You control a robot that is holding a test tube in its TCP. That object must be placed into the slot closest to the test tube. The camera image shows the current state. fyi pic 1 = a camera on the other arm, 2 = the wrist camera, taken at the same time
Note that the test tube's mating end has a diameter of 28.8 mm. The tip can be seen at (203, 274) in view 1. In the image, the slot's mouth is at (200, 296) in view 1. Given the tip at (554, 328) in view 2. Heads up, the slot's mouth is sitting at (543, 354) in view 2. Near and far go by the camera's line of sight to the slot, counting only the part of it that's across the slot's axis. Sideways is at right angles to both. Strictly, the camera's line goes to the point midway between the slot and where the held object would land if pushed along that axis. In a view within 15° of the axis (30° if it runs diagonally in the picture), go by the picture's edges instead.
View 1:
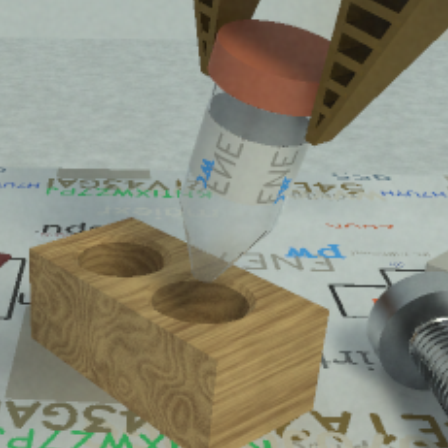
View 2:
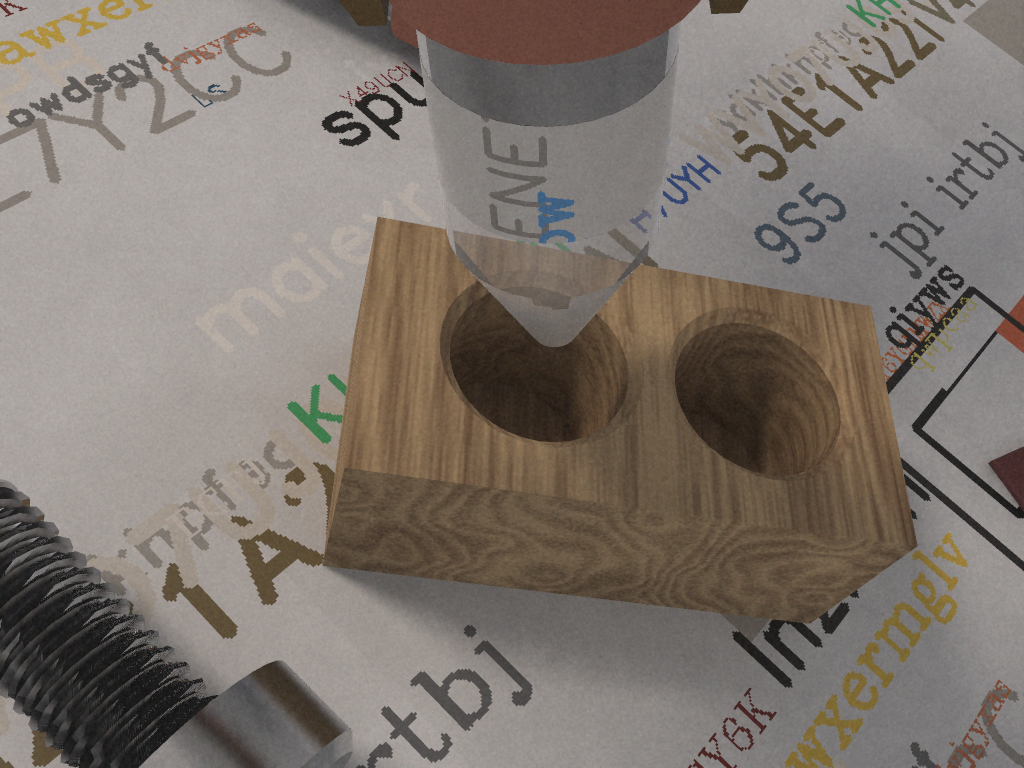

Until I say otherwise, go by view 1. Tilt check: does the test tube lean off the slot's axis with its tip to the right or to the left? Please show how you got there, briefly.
Tip at (203, 274)
50 mm back along its center line: (254, 134)
If it were straight, that would be at (217, 115)
The difference has a component of 38.1 px to the right
At about 3.73 px/mm, that's 38.1 / 3.73 = 10.2 mm
Its upper end leans asin(10.2 / 50) = 12° that way, so its tip points to the left
Answer: Left
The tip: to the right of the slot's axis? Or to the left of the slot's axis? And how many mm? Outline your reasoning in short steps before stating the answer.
Tip at (203, 274), slot at (200, 296)
Gap along the axis ≈ 7.7 mm
Pushed straight in, it lands at (201, 296)
Its miss has a component of 1.5 px to the right
Scale that way ≈ 3.26 px/mm
Offset = 1.5 / 3.26 = 0.5 mm
Answer: Right, 0.5 mm
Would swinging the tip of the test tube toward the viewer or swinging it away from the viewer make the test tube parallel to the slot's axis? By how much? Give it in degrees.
Toward, 11°
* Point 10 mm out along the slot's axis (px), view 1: (202, 268)
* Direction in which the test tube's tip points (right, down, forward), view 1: [-0.15, 0.75, 0.65]
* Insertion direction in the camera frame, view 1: [0.01, 0.89, 0.46]
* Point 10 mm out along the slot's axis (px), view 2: (560, 318)
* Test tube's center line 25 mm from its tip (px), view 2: (552, 219)
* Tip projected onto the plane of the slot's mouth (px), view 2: (541, 355)
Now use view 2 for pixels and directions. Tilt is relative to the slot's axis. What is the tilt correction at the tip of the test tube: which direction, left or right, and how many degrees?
Left, 15°
